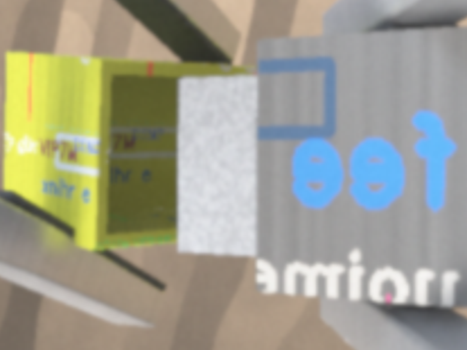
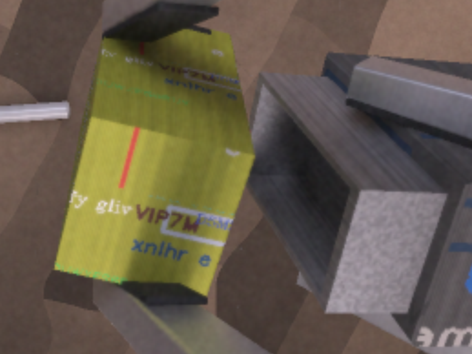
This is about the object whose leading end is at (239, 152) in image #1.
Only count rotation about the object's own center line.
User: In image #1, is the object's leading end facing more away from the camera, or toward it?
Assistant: toward
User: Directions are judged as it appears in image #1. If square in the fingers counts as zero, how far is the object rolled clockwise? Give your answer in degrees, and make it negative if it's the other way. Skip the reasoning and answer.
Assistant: -27
